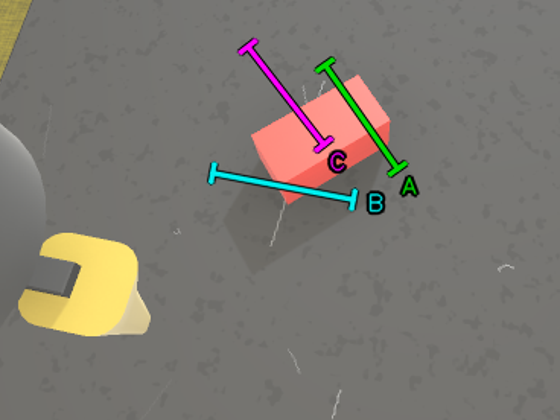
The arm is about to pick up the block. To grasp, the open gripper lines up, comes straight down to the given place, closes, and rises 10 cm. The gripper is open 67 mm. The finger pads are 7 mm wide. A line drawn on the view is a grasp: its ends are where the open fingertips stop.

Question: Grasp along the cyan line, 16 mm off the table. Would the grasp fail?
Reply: Yes.
